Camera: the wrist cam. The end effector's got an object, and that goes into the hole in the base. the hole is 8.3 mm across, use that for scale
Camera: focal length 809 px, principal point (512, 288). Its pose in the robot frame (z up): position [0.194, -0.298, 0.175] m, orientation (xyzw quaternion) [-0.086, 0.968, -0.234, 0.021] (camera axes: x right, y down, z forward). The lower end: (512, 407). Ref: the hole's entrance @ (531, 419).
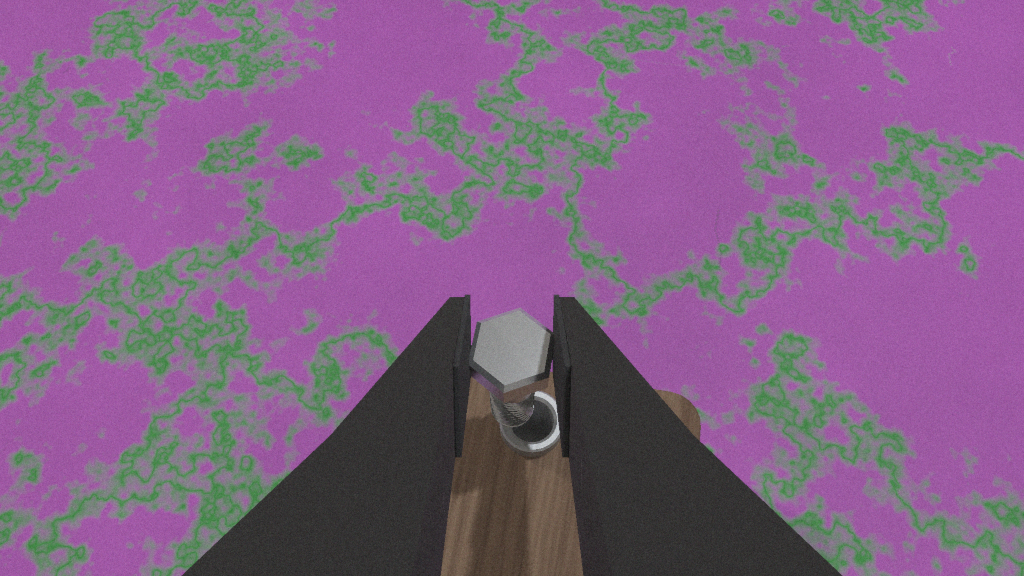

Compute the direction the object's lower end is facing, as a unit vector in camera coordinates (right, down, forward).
[0.00, 0.46, 0.89]
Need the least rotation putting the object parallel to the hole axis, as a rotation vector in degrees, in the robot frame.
[0, 0, 0]
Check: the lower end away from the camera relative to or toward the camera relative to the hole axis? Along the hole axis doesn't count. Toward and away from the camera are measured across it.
away
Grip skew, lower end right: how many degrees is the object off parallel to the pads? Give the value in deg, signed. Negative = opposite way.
0
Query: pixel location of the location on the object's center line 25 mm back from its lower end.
(512, 354)
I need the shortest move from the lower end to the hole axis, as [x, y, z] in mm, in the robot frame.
[-3.8, 0.2, 0.0]
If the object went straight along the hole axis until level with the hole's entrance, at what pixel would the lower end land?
(512, 415)
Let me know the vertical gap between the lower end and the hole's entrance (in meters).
0.0045 m
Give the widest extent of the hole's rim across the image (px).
44 px
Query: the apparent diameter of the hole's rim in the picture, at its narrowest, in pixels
42 px
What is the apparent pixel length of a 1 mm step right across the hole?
5.3
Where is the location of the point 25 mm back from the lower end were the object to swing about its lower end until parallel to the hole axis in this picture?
(512, 355)
